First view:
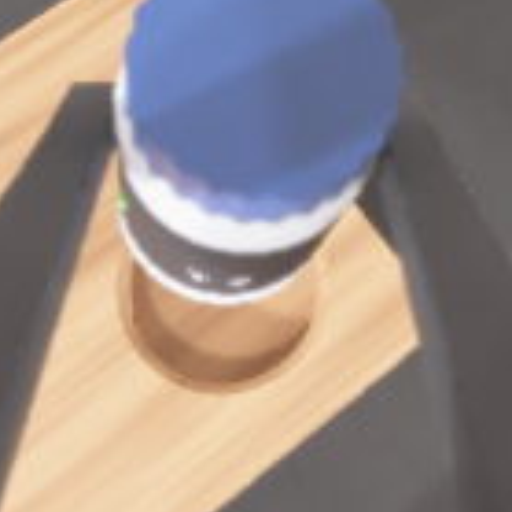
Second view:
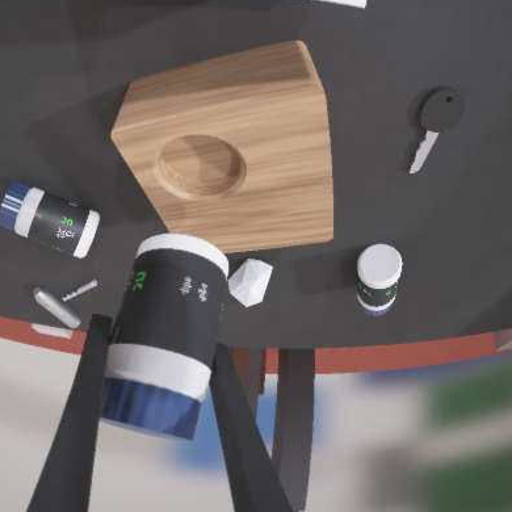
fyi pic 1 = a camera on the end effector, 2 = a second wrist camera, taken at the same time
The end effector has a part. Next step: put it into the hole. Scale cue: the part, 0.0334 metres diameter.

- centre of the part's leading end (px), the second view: (183, 257)
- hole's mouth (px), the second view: (199, 170)
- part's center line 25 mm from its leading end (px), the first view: (238, 154)
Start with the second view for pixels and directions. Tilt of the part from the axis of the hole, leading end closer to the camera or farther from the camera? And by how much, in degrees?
1° farther
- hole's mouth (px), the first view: (223, 283)
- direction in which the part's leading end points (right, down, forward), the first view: [-0.16, 0.35, 0.92]
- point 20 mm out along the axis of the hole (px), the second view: (195, 208)
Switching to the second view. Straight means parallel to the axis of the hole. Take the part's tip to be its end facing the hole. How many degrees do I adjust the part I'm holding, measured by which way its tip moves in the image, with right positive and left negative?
-4°
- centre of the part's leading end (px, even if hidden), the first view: (225, 197)
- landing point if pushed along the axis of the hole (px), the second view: (193, 180)
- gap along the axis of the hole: 38.3 mm
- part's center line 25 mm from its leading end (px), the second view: (168, 319)
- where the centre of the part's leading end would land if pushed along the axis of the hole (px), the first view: (226, 248)
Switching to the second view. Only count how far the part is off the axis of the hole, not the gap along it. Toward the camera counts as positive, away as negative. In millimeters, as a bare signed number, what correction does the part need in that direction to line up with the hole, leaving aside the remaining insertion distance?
6.2
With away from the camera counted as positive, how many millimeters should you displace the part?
-6.2 mm
